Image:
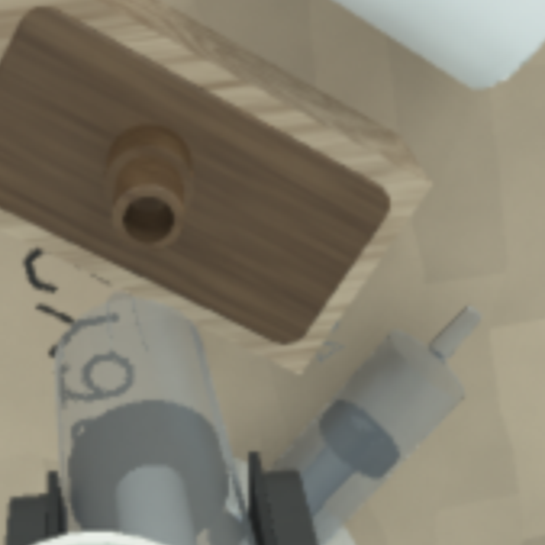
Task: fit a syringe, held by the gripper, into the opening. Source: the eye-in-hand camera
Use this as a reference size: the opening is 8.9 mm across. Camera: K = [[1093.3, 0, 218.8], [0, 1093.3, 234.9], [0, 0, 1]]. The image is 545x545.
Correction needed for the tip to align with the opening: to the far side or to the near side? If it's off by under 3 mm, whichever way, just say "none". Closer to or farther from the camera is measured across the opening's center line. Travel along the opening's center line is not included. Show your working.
Tip at (120, 302), opening at (148, 219)
Gap along the axis ≈ 15.1 mm
Pushed straight in, it lands at (123, 263)
Its miss has a component of 44.1 px to the far side
Scale that way ≈ 5.17 px/mm
Offset = 44.1 / 5.17 = 8.5 mm
Final answer: Near side
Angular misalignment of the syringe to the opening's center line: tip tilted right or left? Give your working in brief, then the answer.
Tip at (120, 302)
50 mm back along its center line: (154, 514)
If it were straight, that would be at (108, 492)
The difference has a component of 46.2 px right
At about 8.08 px/mm, that's 46.2 / 8.08 = 5.7 mm
Its back end leans asin(5.7 / 50) = 7° that way, so its tip points left
Final answer: Left
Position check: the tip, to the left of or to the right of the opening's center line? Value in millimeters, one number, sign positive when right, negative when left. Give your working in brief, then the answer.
Tip at (120, 302), opening at (148, 219)
Gap along the axis ≈ 15.1 mm
Pushed straight in, it lands at (123, 263)
Its miss has a component of 23.7 px left
Scale that way ≈ 5.71 px/mm
Offset = 23.7 / 5.71 = 4.2 mm
Final answer: -4.2
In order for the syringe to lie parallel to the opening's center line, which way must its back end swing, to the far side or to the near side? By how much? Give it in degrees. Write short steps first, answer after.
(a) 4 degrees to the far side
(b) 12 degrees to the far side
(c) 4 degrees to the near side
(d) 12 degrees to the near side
Tip at (120, 302)
50 mm back along its center line: (154, 514)
If it were straight, that would be at (108, 492)
The difference has a component of 23.6 px to the far side
At about 6.55 px/mm, that's 23.6 / 6.55 = 3.6 mm
Its back end leans asin(3.6 / 50) = 4° that way, so its tip points to the near side
Final answer: c
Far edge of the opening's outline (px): (147, 243)
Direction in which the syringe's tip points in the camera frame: [-0.16, -0.48, 0.86]
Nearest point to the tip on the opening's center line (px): (148, 257)
